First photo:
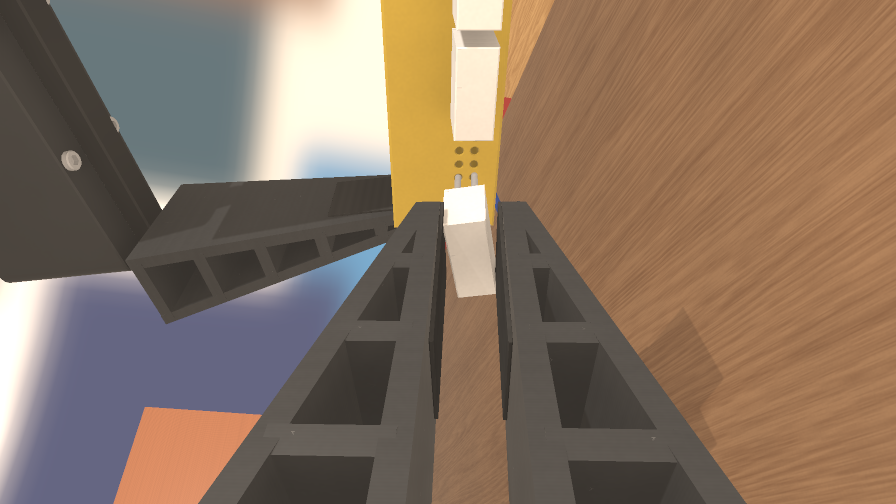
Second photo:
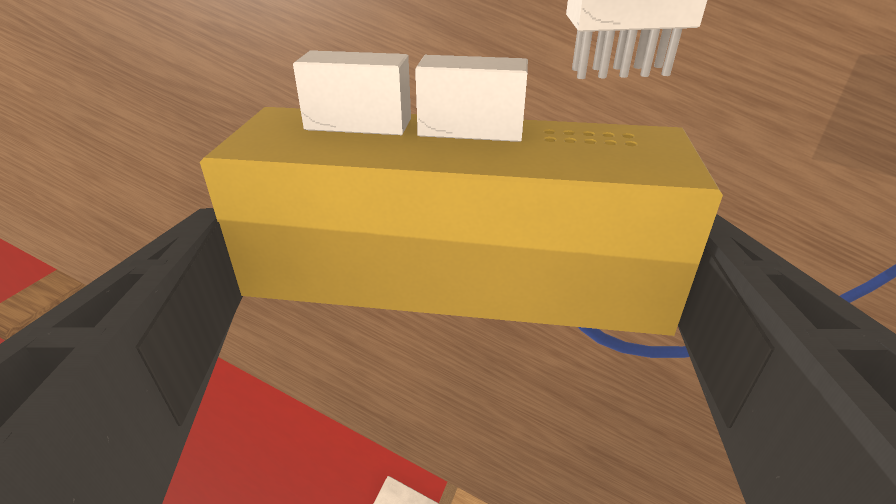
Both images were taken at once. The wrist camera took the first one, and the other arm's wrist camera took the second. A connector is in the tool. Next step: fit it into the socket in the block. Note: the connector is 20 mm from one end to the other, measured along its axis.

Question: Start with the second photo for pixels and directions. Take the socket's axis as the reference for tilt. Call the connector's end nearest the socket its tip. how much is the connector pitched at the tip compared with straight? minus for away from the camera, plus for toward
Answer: -5°
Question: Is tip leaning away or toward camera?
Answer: away
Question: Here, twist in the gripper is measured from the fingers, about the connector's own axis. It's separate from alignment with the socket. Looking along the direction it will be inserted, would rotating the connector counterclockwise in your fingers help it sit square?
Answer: No
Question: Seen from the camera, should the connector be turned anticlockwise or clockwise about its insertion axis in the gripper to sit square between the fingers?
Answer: Clockwise
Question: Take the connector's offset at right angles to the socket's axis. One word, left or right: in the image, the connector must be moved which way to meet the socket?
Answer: left
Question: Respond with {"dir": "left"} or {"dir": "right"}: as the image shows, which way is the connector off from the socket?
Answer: {"dir": "right"}
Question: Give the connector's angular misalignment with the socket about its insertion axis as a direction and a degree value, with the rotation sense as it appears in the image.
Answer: anticlockwise 11 deg
